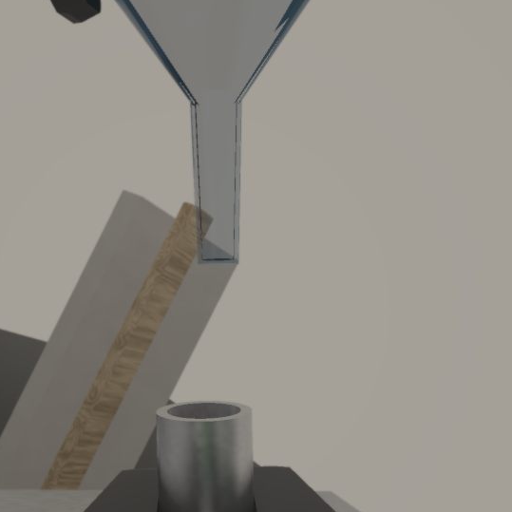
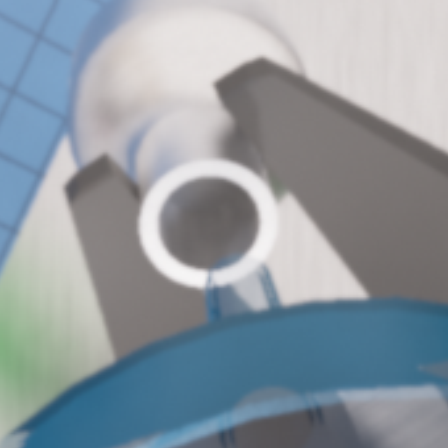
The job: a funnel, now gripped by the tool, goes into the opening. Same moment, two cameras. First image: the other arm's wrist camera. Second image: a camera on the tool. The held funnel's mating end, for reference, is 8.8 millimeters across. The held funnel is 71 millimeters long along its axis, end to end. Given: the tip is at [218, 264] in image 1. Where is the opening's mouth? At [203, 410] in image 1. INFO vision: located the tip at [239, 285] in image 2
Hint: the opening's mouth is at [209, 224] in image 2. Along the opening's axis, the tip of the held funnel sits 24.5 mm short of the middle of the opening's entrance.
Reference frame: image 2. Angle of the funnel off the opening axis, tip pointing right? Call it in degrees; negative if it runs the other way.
-0.8
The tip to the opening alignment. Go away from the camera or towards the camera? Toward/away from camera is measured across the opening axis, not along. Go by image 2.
away
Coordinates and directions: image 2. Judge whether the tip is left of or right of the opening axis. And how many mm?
2.0 mm right
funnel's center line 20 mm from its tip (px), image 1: [216, 146]
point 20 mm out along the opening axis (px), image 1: [200, 291]
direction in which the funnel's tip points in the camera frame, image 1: [0.02, 1.00, 0.03]
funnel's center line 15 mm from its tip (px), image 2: [254, 354]
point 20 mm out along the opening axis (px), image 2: [221, 297]
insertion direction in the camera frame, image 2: [-0.14, -0.35, 0.93]
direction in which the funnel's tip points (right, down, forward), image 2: [-0.16, -0.34, 0.93]
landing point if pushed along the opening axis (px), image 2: [221, 197]
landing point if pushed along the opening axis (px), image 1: [221, 407]
